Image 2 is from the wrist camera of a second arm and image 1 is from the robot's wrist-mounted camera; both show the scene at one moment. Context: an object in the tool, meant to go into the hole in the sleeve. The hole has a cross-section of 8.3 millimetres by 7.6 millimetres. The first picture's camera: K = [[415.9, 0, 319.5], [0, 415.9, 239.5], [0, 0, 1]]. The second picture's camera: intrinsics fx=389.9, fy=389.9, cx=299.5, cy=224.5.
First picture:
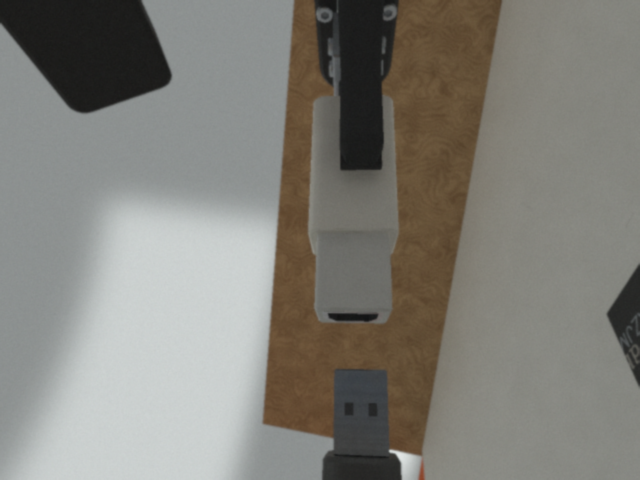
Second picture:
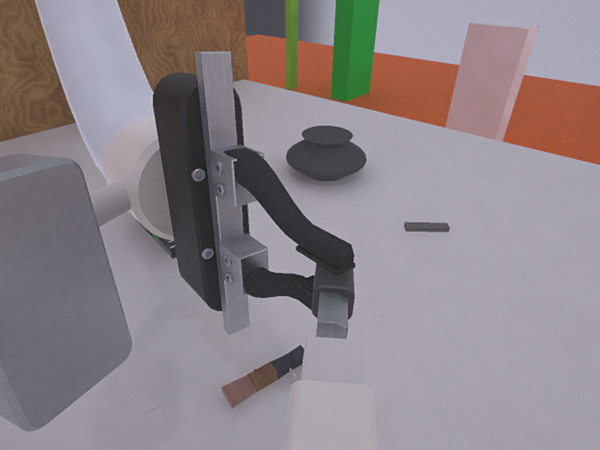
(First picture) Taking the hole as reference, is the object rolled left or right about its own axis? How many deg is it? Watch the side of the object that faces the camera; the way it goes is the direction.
left, 2°

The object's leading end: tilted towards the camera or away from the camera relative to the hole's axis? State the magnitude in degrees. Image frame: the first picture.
0°

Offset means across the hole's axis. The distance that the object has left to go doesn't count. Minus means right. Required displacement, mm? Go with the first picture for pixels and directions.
1 mm

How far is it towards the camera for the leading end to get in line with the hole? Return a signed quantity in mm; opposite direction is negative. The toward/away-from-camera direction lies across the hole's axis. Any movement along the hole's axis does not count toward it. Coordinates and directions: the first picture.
0
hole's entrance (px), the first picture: (352, 317)
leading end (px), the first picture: (360, 370)
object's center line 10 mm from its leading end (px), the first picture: (361, 439)
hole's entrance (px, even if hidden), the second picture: (332, 359)
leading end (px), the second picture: (331, 336)
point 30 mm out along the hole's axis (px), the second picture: (335, 281)
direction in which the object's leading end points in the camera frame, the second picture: [-0.10, 0.43, -0.90]
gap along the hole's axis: 9 mm
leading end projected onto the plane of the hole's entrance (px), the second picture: (330, 363)
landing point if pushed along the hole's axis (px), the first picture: (360, 316)
